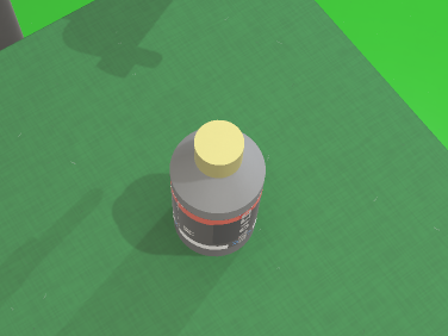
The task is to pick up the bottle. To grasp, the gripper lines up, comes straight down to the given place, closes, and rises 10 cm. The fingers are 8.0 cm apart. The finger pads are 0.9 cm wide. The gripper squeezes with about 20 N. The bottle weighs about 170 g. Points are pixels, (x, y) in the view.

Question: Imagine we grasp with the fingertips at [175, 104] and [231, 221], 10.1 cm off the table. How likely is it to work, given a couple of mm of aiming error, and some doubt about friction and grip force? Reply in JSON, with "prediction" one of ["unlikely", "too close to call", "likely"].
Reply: {"prediction": "too close to call"}
